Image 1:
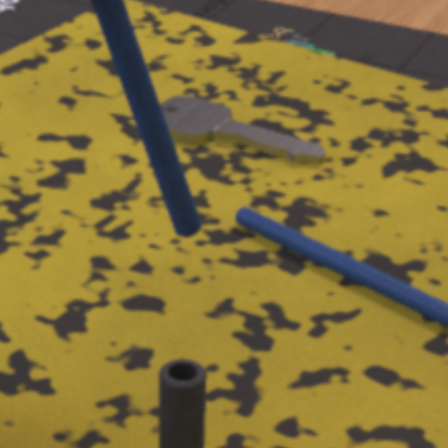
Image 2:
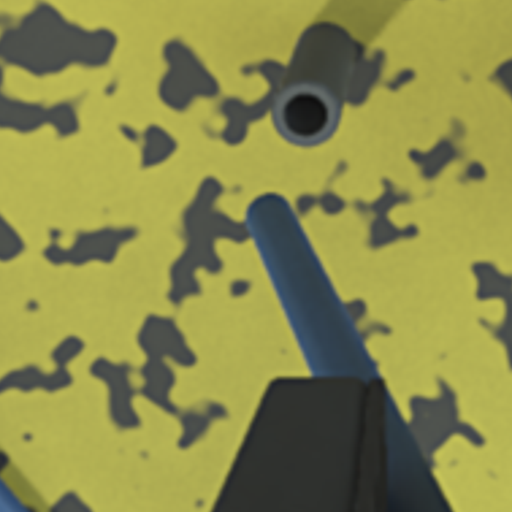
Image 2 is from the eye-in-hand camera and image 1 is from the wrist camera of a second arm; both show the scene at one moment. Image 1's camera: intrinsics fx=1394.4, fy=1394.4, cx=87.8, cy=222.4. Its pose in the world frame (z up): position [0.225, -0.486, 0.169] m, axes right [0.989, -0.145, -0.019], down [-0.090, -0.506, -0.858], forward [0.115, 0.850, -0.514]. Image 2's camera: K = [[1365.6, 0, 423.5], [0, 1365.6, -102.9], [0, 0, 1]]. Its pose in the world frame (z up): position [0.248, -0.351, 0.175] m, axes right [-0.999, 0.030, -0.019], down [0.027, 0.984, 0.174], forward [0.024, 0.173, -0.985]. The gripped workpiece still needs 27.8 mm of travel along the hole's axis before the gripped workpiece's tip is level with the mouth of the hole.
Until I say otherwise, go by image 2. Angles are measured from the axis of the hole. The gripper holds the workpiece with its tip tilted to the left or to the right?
The tip is tilted to the left.

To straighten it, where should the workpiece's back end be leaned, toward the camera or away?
It should be leaned away from the camera.

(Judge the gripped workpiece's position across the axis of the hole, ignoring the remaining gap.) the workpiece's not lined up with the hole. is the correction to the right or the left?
to the right

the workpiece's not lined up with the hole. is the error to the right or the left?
to the left
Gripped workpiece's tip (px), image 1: (189, 231)
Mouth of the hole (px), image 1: (182, 371)
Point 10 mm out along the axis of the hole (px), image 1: (183, 323)
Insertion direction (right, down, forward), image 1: [0.02, 0.86, 0.51]
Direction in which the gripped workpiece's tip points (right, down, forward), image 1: [0.32, 0.79, 0.53]
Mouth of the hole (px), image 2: (305, 114)
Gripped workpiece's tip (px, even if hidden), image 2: (267, 212)
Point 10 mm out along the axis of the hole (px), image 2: (295, 145)
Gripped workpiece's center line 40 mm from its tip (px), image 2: (374, 434)
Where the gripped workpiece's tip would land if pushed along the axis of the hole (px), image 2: (299, 115)
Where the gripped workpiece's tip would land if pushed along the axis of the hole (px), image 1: (186, 371)
